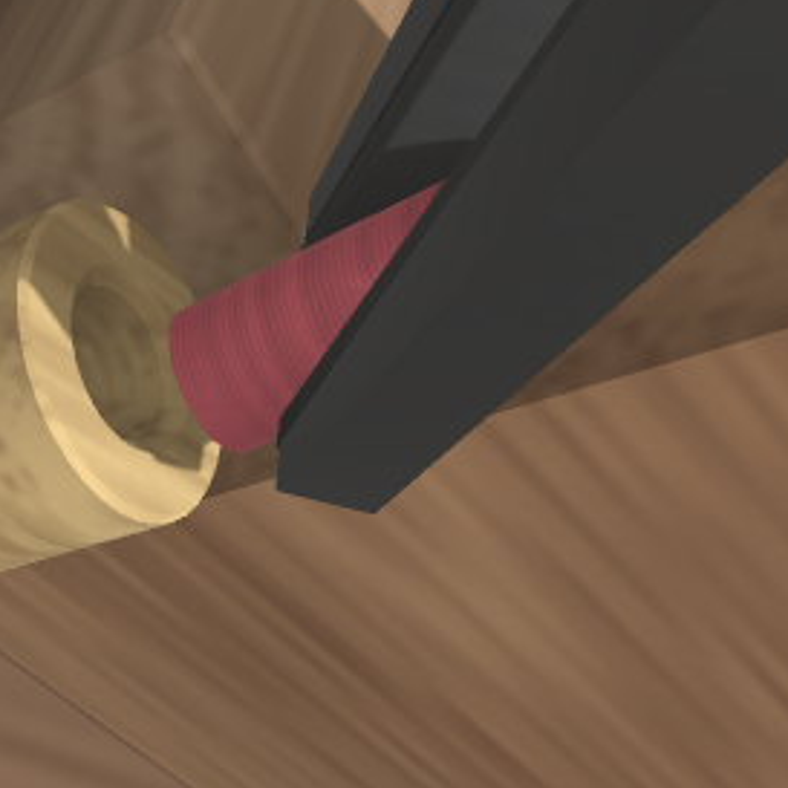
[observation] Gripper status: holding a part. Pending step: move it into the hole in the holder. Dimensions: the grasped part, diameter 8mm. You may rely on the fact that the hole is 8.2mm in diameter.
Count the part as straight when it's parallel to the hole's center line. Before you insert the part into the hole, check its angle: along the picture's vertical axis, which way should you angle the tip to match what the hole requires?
Up
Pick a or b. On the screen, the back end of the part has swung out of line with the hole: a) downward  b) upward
b
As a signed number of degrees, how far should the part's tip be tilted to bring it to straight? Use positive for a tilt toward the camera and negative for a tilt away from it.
-4.8°
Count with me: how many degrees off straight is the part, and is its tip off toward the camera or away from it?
4.8 degrees, toward the camera.
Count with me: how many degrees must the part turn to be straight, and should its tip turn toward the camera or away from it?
4.8 degrees, away from the camera.
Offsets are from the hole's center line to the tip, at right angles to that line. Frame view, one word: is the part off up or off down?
down
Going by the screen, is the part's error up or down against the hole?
The error is down on the screen.
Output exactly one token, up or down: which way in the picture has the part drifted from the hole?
down
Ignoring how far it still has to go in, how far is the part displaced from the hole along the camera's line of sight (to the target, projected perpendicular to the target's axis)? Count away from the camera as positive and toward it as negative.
+3.9 mm
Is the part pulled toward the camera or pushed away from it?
pushed
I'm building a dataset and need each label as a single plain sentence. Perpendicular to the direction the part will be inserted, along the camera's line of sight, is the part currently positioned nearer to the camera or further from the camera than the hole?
It is positioned further from the camera.
